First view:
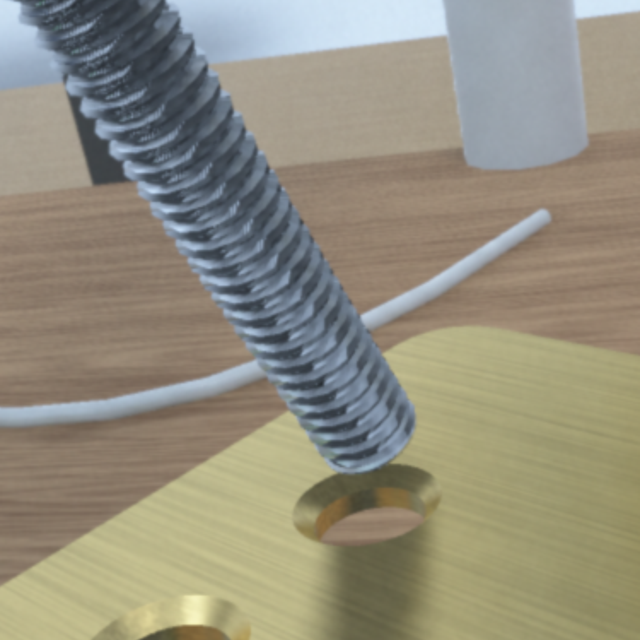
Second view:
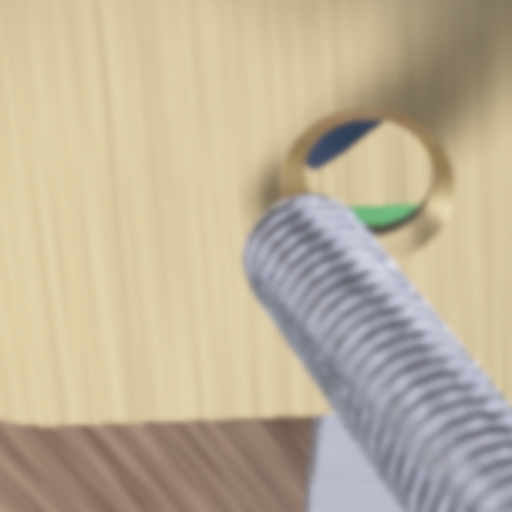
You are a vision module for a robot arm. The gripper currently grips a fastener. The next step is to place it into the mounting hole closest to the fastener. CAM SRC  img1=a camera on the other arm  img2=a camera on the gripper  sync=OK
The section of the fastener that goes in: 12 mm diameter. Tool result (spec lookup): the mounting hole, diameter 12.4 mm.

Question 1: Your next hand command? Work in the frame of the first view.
Tilt the fastener's rear end 17° right and 14° away from the camera, pivoting on its tip. Move the fastener 1.9 mm left and 7.5 mm towards the camera. Then slide it straight in.
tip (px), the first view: (371, 437)
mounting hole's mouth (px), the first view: (366, 502)
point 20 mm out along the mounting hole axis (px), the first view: (332, 334)
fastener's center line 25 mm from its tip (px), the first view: (266, 273)
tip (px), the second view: (300, 248)
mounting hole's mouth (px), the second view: (367, 187)
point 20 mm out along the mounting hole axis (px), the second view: (360, 286)
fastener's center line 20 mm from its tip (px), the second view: (373, 346)
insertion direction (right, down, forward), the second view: [-0.09, -0.42, 0.90]
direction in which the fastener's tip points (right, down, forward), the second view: [-0.45, -0.39, 0.80]
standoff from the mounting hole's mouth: 3.7 mm
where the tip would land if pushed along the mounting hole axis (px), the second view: (302, 231)
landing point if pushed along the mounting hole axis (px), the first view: (377, 465)
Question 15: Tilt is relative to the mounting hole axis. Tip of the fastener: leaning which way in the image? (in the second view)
Left
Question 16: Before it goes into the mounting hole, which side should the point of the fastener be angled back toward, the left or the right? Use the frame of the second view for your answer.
It should be angled back toward the right.
